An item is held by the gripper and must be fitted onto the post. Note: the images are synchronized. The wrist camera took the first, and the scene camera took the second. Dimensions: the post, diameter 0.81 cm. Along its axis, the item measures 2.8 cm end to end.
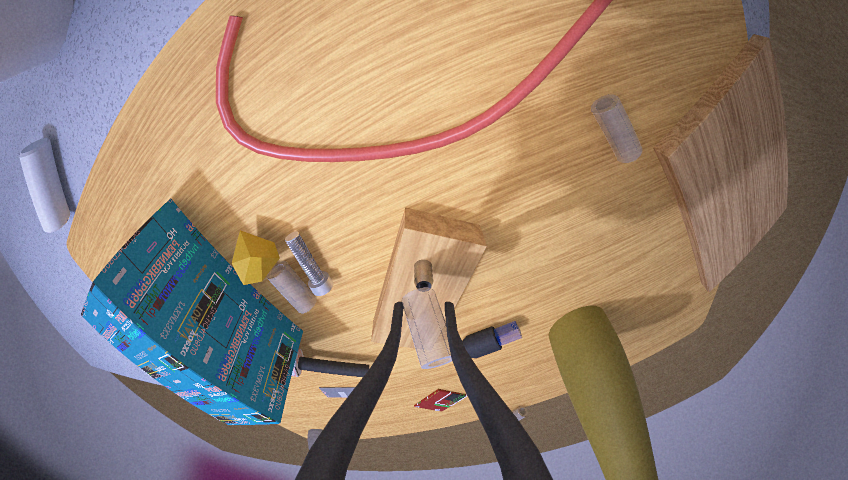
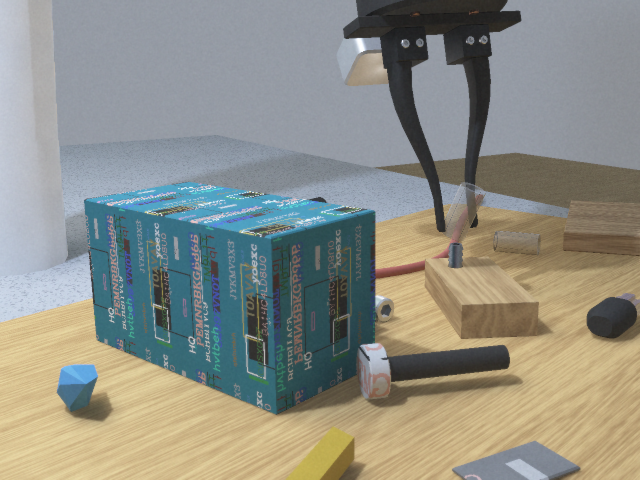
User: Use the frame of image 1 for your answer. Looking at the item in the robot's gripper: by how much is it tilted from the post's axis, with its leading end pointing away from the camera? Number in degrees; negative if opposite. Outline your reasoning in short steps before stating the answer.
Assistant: If it were straight, the item would be seen about 47° from end-on
It's seen about 65° from end-on
Its back end leans 65 - 47 = 18° farther from the camera, so its leading end points closer to the camera
Answer: -18
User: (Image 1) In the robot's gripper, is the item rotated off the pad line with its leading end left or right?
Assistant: Left
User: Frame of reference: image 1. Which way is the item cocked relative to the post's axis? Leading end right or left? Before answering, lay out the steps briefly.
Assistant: Leading end at (418, 296)
20 mm back along its center line: (433, 342)
If it were straight, that would be at (419, 337)
The difference has a component of 13.8 px right
At about 2.79 px/mm, that's 13.8 / 2.79 = 4.9 mm
Its back end leans asin(4.9 / 20) = 14° that way, so its leading end points left
Answer: Left
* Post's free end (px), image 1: (423, 286)
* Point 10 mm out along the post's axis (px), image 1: (424, 304)
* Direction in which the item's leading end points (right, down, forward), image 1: [-0.28, -0.77, 0.57]
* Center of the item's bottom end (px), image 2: (452, 234)
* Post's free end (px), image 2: (455, 244)
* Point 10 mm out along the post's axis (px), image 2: (456, 225)
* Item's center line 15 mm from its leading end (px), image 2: (463, 210)
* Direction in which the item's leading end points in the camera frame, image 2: [-0.32, 0.86, 0.40]
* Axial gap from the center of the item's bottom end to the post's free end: 5.3 mm
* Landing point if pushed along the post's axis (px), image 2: (451, 244)
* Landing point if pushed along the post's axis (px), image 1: (417, 286)
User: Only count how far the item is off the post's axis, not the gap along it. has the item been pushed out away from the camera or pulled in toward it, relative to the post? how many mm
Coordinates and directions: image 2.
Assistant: pulled in toward the camera, 1.3 mm
